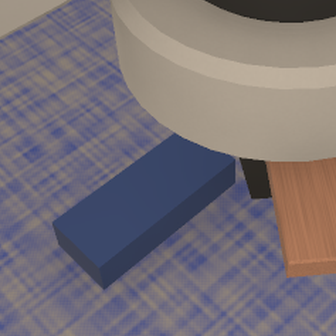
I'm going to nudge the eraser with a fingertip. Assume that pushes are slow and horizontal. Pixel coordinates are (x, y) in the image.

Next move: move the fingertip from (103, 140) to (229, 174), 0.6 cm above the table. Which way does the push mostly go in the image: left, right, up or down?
right

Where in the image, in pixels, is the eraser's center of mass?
(148, 201)

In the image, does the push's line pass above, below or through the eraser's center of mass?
Above it

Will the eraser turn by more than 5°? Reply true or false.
true
